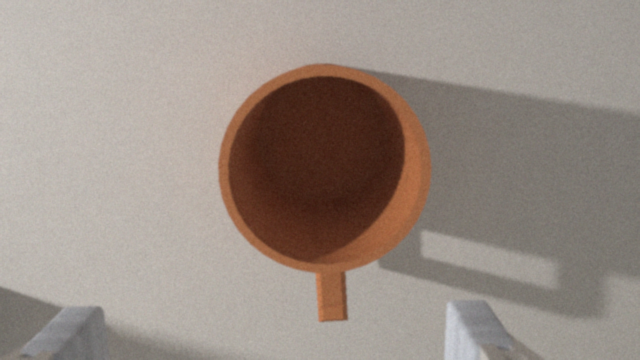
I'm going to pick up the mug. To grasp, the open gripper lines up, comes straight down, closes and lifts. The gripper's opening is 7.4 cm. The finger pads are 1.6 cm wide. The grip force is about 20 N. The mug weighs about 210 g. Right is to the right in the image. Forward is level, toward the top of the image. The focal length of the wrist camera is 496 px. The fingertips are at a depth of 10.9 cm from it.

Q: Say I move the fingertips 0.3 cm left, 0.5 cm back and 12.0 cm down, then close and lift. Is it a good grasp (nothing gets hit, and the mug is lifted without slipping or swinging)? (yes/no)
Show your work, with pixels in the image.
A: Open fingertips: (211, 206) and (372, 204)
Their height above the table: 4.1 cm
Way in: a finger hits the mug at (410, 219).
Answer: no

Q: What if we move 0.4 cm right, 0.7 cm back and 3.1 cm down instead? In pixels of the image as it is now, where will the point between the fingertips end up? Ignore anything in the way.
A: (299, 304)

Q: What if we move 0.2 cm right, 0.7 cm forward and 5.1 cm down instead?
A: (295, 233)

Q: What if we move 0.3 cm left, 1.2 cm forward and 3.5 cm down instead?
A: (275, 233)

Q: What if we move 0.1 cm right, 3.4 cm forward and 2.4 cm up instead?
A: (263, 229)
